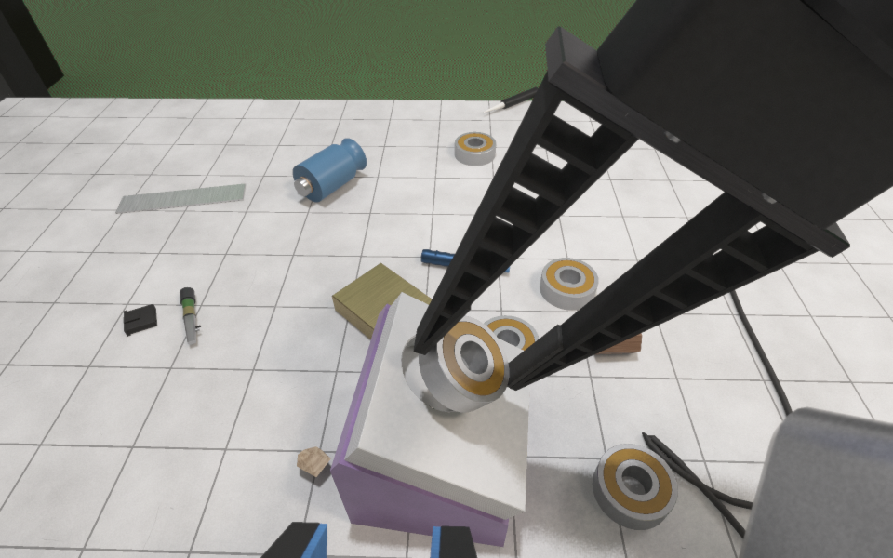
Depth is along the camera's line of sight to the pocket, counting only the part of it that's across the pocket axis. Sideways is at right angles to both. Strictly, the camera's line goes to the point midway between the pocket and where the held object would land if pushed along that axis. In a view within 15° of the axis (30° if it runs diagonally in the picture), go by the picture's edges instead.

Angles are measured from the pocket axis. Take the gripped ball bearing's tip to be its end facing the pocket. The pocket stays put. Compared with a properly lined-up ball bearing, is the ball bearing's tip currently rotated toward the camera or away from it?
The tip is rotated 1.9° toward the camera.
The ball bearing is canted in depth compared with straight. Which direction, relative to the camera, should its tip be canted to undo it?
Away from the camera
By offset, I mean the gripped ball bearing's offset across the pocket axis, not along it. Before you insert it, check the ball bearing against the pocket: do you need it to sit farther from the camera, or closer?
Farther
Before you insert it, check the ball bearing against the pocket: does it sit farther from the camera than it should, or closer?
Closer
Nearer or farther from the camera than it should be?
nearer
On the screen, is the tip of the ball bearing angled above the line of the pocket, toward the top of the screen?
Yes
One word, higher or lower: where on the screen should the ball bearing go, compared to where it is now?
higher
